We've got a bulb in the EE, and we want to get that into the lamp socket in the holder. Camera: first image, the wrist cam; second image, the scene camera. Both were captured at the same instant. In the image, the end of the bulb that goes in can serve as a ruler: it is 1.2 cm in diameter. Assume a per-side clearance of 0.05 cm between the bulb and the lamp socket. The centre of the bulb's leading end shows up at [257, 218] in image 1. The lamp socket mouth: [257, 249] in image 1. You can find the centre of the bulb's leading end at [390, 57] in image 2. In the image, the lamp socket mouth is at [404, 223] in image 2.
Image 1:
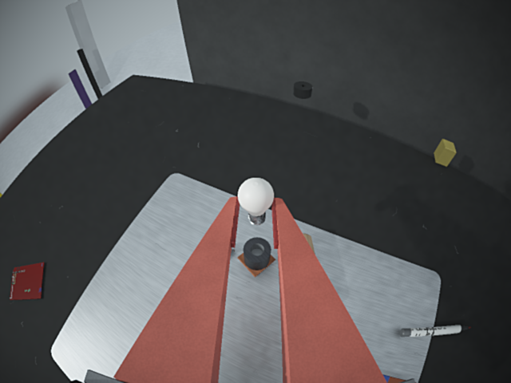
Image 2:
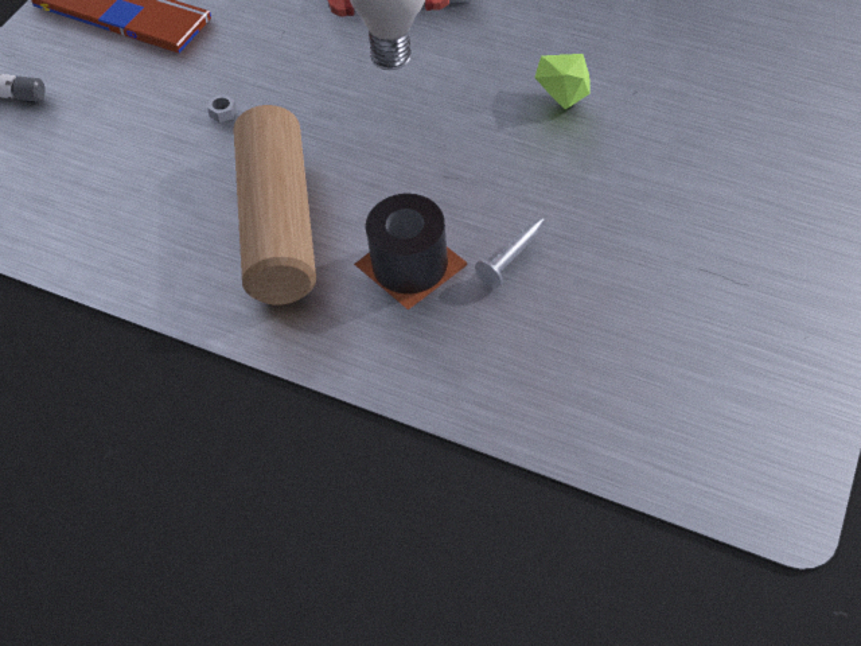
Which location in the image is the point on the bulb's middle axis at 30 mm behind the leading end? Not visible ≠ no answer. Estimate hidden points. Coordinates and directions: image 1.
[255, 190]
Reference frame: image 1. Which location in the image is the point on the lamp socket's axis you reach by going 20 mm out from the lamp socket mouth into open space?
[257, 239]
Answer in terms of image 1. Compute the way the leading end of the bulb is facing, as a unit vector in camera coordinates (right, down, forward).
[0.04, 0.63, 0.77]
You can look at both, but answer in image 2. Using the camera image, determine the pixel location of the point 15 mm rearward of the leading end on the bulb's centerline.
[388, 16]
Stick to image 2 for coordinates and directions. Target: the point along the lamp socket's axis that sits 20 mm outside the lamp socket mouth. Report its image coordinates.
[400, 184]
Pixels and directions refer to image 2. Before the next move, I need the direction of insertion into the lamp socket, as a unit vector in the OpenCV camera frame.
[0.07, 0.56, 0.83]
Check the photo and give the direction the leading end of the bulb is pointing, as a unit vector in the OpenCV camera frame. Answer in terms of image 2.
[0.01, 0.56, 0.83]
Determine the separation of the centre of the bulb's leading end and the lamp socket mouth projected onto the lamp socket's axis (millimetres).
67.1 mm
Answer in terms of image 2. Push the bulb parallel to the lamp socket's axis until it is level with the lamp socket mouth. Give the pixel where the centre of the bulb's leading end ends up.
[408, 205]
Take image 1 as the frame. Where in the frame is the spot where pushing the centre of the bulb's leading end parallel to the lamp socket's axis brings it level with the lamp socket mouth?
[255, 256]
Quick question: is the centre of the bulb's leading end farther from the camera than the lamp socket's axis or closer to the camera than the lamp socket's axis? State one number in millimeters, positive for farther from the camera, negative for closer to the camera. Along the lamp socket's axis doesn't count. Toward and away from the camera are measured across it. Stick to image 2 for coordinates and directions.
7.7
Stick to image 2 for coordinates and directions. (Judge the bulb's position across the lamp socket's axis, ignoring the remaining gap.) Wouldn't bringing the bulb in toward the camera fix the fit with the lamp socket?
Yes
